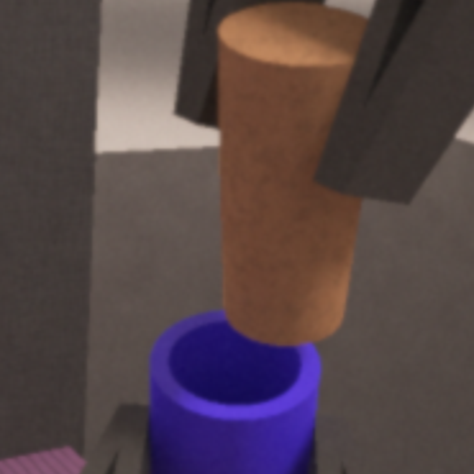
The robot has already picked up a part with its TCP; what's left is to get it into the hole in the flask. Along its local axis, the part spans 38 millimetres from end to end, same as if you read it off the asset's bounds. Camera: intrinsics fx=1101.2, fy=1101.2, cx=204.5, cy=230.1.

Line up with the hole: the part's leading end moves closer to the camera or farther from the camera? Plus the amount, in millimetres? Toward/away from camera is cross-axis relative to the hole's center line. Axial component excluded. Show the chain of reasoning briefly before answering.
Tip at (283, 308), hole at (234, 361)
Gap along the axis ≈ 7.4 mm
Pushed straight in, it lands at (279, 352)
Its miss has a component of 11.7 px farther from the camera
Scale that way ≈ 4.75 px/mm
Offset = 11.7 / 4.75 = 2.5 mm
Answer: closer, 2.5 mm
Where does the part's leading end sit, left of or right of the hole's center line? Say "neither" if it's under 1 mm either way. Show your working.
Tip at (283, 308), hole at (234, 361)
Gap along the axis ≈ 7.4 mm
Pushed straight in, it lands at (279, 352)
Its miss has a component of 44.1 px right
Scale that way ≈ 7.5 px/mm
Offset = 44.1 / 7.5 = 5.9 mm
Answer: right
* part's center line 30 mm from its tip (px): (297, 100)
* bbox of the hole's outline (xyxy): [168, 320, 301, 406]
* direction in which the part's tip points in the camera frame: [-0.02, 0.85, 0.53]
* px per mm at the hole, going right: 7.5
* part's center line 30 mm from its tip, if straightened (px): (300, 101)
